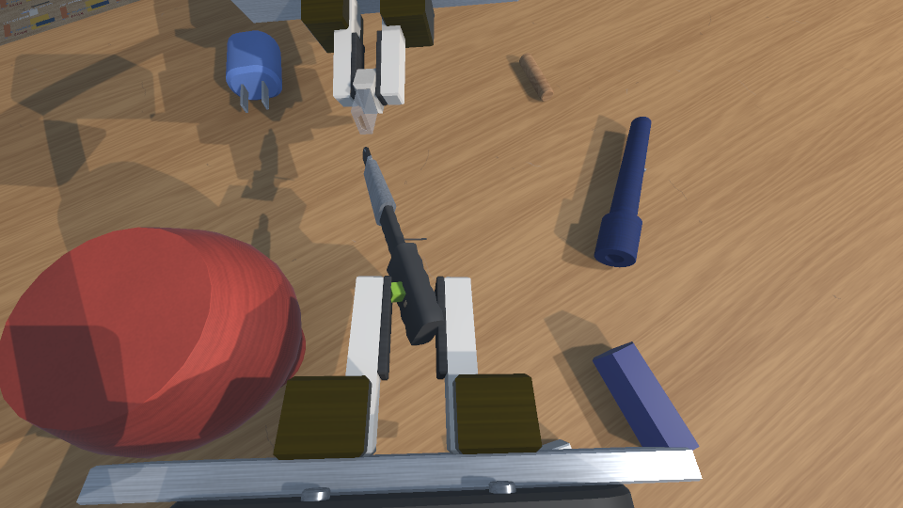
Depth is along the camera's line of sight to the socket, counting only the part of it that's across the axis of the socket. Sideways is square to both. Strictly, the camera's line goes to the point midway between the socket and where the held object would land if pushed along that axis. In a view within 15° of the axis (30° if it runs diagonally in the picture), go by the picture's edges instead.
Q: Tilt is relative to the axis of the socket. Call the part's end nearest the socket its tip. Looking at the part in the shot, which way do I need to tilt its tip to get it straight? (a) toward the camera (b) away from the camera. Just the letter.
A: a
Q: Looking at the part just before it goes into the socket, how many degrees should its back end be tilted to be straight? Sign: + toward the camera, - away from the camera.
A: -17.0°
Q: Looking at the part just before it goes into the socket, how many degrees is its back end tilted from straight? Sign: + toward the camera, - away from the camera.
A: +17.0°
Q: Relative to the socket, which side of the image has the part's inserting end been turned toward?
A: Left
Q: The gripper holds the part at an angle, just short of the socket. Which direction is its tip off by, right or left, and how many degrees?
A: Left, 19.1 degrees
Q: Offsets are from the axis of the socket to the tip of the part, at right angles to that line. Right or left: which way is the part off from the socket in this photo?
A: It's off to the right.
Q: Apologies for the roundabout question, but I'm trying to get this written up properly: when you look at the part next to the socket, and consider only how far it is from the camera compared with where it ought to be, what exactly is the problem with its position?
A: It's too far from the camera
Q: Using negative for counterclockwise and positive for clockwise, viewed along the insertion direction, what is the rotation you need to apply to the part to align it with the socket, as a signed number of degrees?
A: -29.4°
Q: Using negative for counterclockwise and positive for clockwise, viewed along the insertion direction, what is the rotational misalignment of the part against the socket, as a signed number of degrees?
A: +29.4°
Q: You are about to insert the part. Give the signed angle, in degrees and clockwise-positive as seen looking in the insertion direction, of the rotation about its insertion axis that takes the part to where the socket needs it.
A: -29.4°
